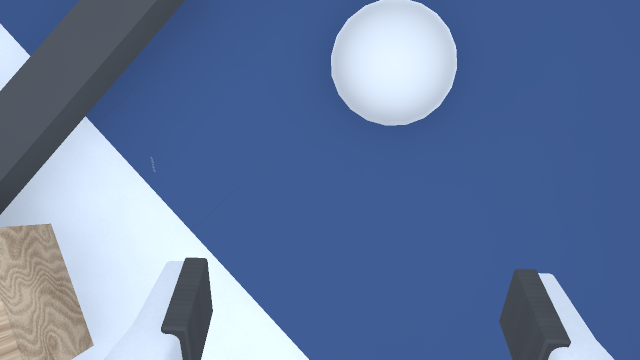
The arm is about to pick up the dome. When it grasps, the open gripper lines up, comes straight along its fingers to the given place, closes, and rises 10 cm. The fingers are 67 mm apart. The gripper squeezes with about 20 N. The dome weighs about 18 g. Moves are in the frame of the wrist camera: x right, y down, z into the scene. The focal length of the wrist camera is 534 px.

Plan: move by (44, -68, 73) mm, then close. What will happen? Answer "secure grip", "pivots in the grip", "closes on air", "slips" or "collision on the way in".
collision on the way in
